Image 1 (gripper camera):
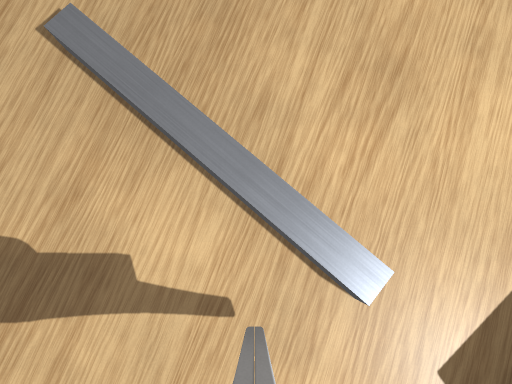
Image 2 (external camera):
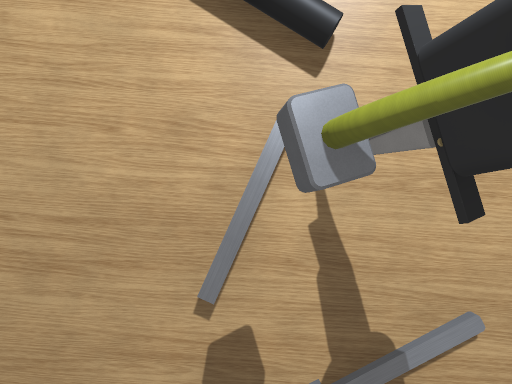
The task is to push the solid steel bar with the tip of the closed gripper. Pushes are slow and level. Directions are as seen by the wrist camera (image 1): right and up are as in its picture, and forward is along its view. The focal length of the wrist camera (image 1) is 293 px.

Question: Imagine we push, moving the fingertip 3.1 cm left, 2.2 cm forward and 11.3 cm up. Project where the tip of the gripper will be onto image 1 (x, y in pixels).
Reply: (188, 73)

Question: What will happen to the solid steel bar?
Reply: It slides along with almost no turn.

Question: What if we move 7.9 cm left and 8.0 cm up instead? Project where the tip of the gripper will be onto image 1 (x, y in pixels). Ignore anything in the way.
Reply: (56, 133)
